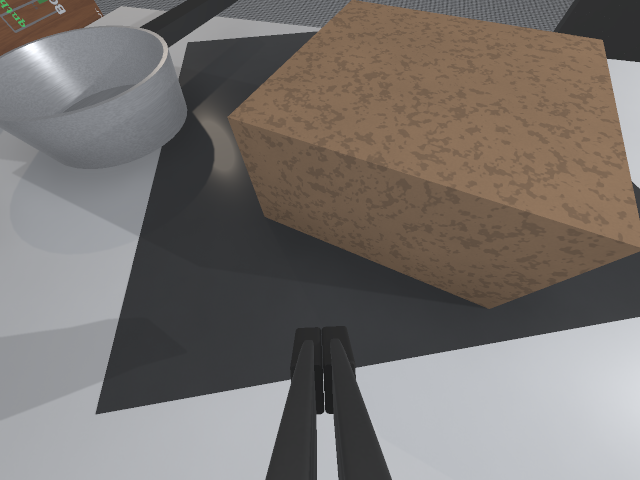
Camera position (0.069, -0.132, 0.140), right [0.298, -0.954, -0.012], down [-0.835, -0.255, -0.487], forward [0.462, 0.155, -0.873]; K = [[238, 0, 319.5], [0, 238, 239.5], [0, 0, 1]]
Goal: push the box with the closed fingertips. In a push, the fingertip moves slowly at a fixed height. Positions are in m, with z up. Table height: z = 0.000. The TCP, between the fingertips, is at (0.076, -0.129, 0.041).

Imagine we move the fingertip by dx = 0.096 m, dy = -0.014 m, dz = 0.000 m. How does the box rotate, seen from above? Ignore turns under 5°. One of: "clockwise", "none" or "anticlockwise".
none
